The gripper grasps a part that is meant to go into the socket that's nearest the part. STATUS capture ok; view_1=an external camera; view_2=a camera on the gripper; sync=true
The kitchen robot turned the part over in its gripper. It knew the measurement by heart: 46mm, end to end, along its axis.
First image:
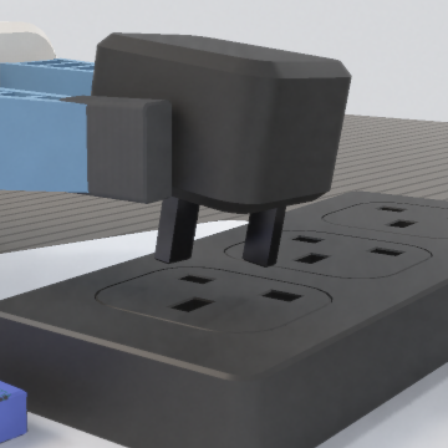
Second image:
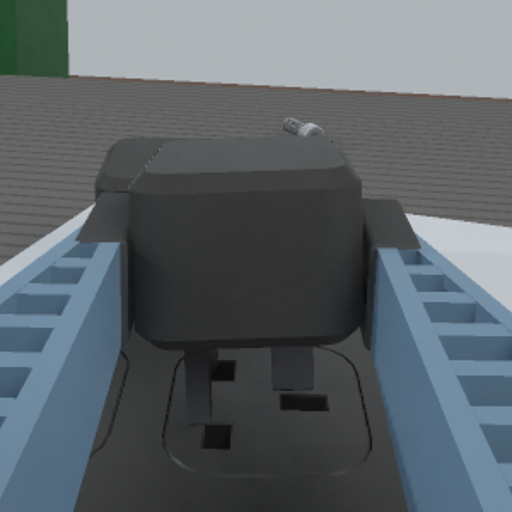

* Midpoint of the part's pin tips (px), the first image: [192, 255]
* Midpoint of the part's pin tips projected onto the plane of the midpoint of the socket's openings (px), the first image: [192, 287]

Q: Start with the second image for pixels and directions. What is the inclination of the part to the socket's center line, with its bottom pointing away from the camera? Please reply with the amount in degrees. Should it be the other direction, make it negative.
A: -8

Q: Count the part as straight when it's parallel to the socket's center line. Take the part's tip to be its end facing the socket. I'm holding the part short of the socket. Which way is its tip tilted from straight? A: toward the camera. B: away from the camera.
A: A

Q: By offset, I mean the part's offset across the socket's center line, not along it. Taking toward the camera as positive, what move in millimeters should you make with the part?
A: -7.0 mm

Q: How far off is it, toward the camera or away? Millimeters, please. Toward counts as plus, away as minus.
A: +7.0 mm
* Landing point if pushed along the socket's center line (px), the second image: [252, 422]
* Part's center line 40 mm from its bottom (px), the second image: [247, 182]

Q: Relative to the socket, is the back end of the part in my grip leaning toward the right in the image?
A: No
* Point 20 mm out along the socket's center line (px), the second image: [269, 311]
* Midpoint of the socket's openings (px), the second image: [266, 401]
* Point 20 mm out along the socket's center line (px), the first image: [212, 204]
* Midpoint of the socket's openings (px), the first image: [211, 296]
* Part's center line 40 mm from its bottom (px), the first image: [221, 74]

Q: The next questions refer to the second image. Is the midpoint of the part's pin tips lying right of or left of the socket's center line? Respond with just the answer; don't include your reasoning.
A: Left

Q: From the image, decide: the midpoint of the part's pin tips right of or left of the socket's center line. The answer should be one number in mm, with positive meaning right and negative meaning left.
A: -2.7
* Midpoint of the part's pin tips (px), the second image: [253, 388]

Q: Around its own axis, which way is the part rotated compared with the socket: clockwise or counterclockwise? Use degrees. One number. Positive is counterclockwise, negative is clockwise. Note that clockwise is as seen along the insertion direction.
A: 0

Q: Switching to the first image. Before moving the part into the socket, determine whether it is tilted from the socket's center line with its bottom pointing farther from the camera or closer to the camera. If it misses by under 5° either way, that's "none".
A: none

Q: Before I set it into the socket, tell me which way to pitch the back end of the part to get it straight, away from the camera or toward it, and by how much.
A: Away from the camera by 2°
